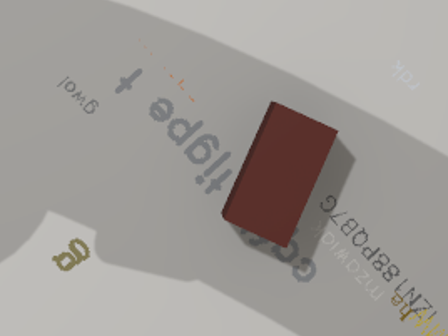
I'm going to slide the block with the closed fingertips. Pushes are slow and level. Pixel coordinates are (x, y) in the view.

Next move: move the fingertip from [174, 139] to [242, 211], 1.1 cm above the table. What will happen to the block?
It slides, and turns counterclockwise by about 25° (seen from above).
